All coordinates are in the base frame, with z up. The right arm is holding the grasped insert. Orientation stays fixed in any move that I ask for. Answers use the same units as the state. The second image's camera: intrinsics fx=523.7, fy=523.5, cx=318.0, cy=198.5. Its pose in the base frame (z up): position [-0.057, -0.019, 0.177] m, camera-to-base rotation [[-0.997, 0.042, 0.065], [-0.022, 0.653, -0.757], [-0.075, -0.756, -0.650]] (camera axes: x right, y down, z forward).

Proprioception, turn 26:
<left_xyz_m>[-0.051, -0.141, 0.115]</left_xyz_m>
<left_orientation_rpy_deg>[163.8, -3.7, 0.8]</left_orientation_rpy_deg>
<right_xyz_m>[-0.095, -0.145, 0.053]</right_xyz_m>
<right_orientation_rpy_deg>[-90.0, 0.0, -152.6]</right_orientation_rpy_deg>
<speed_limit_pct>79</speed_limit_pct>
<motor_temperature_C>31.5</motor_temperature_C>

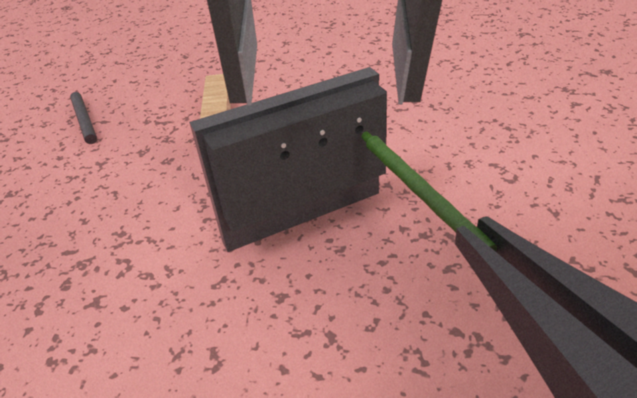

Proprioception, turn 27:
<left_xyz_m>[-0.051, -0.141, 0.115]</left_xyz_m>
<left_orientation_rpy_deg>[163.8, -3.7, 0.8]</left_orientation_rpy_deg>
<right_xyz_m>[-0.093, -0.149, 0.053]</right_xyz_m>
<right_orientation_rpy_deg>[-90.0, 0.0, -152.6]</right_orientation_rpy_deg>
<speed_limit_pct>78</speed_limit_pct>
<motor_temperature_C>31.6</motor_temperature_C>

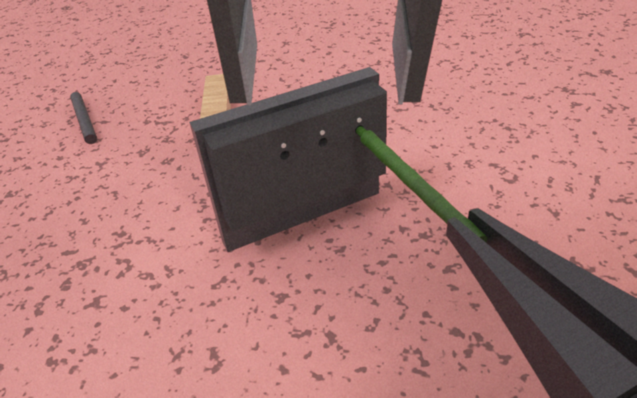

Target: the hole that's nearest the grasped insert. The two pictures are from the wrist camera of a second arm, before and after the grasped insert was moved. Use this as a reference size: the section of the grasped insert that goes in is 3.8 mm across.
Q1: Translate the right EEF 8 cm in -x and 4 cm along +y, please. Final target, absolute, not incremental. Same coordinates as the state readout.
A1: [-0.173, -0.109, 0.053]

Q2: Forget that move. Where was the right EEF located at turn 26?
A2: [-0.095, -0.145, 0.053]

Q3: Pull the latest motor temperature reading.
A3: 31.6 C

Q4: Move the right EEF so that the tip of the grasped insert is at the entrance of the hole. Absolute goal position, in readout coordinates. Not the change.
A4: [-0.093, -0.149, 0.053]
